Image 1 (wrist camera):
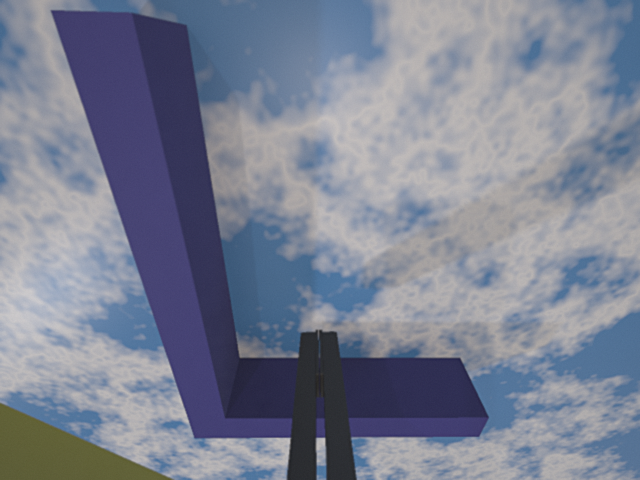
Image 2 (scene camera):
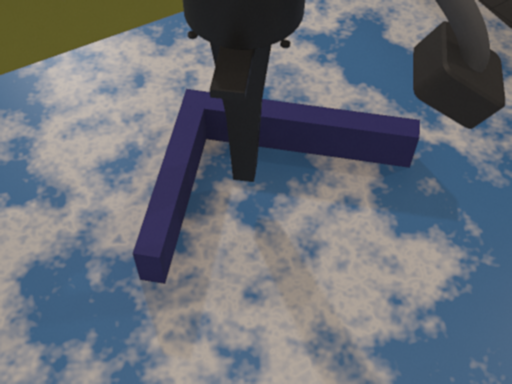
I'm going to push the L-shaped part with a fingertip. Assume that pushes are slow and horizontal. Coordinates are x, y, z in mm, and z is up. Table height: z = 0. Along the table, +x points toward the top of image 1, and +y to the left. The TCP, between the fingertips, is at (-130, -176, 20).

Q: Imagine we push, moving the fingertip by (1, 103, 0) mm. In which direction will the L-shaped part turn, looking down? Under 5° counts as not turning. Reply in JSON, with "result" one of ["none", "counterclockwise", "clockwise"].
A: {"result": "none"}
